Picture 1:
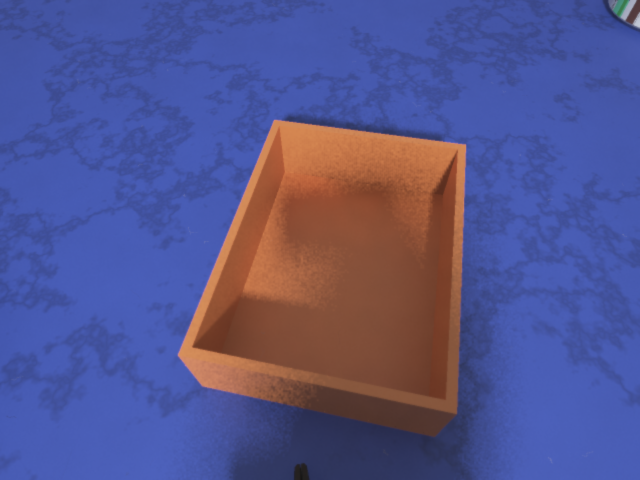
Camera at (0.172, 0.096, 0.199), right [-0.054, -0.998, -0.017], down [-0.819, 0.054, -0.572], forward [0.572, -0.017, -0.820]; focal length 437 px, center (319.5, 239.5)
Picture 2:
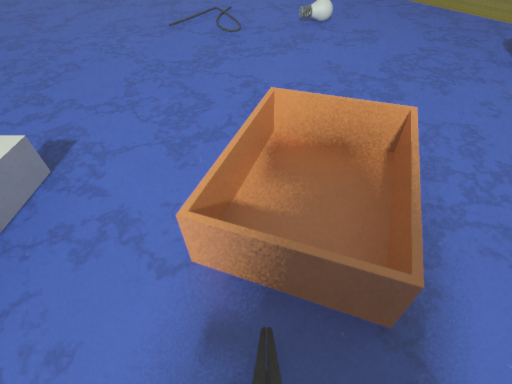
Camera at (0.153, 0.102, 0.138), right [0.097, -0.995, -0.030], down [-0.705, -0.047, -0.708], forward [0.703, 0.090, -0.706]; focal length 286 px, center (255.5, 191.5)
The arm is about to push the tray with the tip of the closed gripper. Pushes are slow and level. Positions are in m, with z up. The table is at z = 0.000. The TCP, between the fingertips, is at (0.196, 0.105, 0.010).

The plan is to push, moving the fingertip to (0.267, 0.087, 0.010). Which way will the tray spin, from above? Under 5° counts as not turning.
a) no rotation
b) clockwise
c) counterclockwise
a

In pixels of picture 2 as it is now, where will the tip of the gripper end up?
(305, 210)

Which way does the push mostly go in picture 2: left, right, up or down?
up

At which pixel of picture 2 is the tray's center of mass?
(314, 183)
